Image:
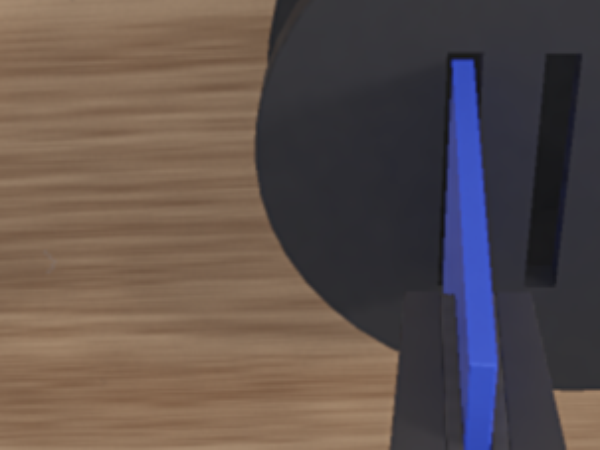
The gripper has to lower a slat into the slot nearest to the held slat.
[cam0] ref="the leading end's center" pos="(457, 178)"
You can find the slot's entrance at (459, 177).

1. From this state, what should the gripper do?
It's lined up and straight, so push it straight in.
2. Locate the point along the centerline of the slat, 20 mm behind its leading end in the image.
(462, 280)
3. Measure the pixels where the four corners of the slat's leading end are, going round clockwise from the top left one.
(452, 59), (473, 60), (461, 282), (443, 282)
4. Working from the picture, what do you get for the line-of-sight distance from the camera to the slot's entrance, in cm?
17.8 cm
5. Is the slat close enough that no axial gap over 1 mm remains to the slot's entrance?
yes
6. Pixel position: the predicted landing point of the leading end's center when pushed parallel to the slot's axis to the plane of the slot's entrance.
(457, 177)
